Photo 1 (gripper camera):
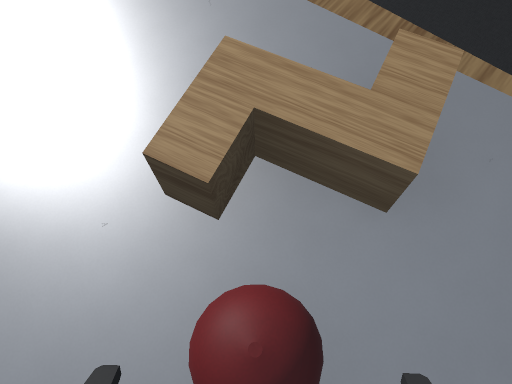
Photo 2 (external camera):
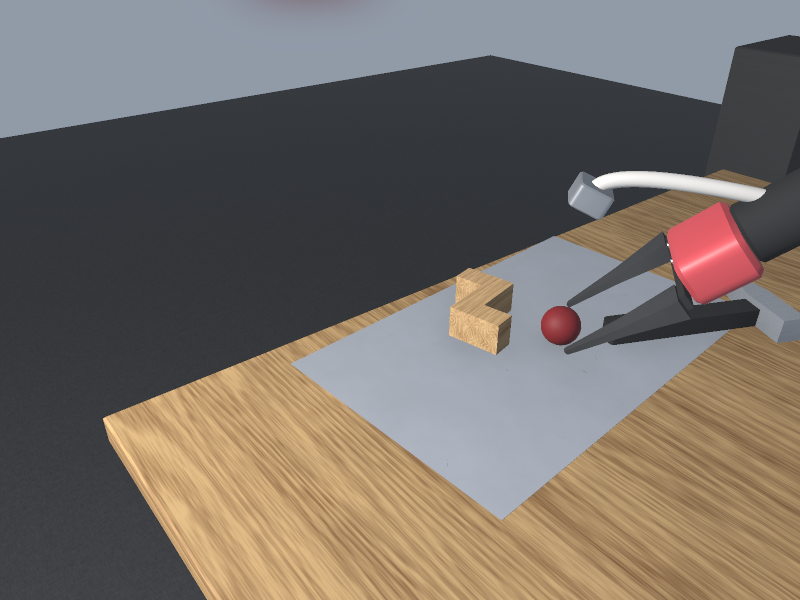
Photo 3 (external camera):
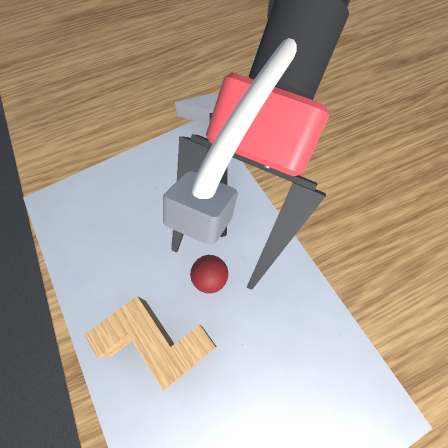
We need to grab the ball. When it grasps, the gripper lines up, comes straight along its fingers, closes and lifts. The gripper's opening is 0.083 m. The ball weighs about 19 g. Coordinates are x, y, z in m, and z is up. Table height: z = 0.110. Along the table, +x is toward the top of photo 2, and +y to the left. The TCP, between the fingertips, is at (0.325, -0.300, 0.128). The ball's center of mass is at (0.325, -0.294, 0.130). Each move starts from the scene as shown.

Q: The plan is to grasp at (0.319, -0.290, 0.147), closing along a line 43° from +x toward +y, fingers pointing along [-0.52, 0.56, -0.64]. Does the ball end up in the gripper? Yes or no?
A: No

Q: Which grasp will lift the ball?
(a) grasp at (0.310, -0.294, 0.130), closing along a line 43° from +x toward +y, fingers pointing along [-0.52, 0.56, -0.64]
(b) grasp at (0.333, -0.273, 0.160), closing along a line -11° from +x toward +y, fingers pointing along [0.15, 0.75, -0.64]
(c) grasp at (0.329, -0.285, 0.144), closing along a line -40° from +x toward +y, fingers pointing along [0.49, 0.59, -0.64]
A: (a)

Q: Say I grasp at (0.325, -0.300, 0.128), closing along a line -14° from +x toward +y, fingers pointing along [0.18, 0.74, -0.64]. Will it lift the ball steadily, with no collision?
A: Yes

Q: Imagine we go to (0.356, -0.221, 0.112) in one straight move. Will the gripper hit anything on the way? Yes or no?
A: Yes
